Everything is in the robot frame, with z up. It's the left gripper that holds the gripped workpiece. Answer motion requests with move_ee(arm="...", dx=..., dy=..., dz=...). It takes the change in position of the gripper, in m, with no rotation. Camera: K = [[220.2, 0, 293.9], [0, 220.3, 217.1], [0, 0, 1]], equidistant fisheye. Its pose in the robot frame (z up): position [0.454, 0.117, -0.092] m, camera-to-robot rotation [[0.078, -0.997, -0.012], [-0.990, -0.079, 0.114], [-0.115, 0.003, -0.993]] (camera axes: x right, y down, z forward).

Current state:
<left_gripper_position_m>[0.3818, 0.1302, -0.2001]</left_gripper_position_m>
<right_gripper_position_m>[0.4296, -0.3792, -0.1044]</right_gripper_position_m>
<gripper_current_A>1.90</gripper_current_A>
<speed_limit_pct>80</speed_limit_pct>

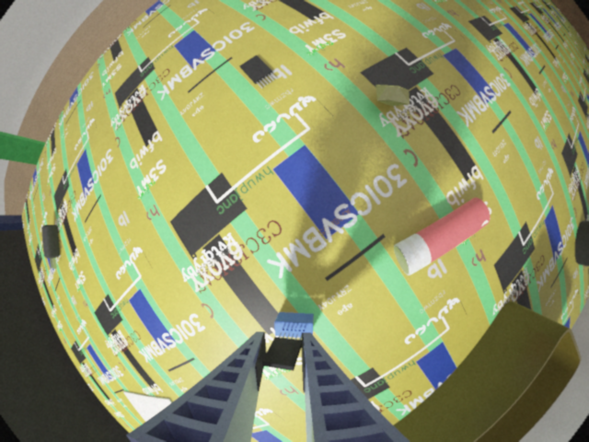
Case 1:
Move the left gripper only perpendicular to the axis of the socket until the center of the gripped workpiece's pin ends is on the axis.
move_ee(arm="left", dx=0.0010, dy=-0.0009, dz=0.0000)
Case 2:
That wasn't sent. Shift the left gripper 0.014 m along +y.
move_ee(arm="left", dx=0.0000, dy=0.0140, dz=0.0000)
